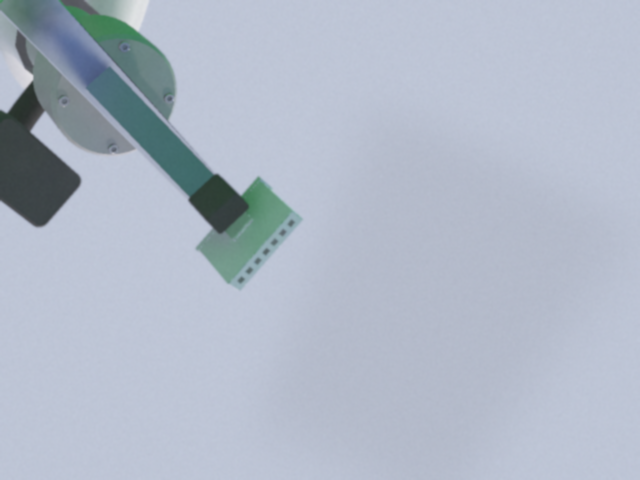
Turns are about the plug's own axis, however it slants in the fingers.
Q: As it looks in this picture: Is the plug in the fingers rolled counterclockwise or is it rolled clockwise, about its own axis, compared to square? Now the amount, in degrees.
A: 7.6° counterclockwise
